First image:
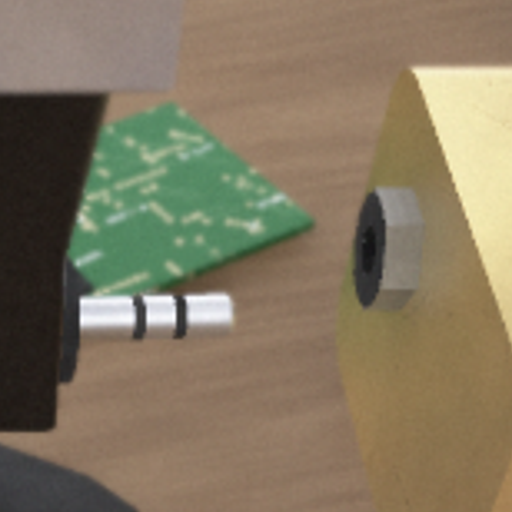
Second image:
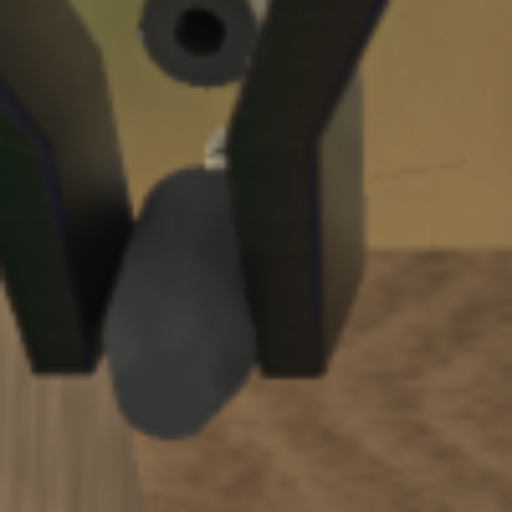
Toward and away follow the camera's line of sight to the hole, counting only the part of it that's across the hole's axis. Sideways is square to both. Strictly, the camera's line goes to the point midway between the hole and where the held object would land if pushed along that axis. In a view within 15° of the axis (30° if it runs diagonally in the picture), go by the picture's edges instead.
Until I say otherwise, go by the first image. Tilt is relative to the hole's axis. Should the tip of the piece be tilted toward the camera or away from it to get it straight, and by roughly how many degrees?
Toward the camera, 6°

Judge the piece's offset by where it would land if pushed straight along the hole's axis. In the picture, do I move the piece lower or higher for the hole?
Move it higher in the picture.

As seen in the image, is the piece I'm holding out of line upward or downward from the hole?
downward

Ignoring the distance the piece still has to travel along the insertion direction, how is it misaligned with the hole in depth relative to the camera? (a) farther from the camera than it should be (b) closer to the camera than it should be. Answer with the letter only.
b

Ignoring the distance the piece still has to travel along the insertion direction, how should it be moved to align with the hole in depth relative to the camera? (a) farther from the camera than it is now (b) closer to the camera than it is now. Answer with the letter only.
a

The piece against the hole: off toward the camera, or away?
toward the camera
